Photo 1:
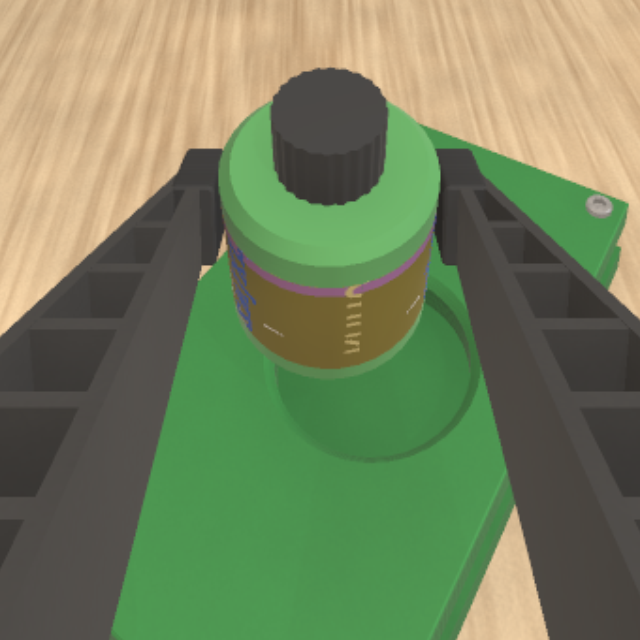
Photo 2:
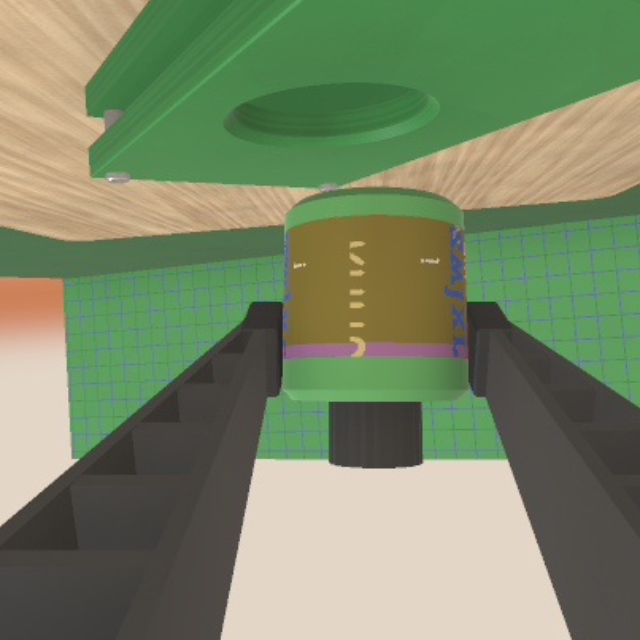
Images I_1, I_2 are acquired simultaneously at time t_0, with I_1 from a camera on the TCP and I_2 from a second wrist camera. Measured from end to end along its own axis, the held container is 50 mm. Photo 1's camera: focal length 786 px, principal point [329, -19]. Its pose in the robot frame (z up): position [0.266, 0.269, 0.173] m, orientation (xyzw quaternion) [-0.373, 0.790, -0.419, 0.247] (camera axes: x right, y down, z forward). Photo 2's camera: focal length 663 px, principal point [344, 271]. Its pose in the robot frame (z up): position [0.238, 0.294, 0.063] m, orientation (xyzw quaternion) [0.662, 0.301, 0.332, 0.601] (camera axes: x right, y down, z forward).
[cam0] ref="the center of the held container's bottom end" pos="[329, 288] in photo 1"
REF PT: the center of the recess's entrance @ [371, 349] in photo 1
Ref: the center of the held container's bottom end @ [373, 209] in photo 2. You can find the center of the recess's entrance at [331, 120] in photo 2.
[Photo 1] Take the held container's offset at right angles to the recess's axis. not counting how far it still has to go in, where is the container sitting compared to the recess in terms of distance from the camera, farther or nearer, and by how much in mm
farther, 1.2 mm
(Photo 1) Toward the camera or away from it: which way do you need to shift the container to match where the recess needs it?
Toward
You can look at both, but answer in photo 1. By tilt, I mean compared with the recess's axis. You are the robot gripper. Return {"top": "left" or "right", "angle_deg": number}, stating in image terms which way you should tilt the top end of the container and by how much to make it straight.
{"top": "left", "angle_deg": 4}
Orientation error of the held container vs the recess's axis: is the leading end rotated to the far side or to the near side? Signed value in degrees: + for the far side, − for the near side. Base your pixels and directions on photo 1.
6
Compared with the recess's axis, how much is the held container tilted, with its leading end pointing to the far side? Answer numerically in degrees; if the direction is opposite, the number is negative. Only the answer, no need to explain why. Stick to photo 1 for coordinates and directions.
6
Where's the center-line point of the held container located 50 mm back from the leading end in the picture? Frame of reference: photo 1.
[329, 110]
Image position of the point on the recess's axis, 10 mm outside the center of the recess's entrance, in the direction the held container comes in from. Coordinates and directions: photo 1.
[368, 319]
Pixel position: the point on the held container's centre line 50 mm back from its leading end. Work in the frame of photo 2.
[375, 460]
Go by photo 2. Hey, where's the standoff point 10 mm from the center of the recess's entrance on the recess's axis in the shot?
[335, 168]
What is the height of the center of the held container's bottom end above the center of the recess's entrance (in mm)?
19.0 mm
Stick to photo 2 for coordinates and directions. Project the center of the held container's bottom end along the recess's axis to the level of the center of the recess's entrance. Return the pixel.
[366, 118]
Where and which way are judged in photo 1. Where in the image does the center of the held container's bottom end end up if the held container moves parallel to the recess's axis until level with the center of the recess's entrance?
[336, 347]
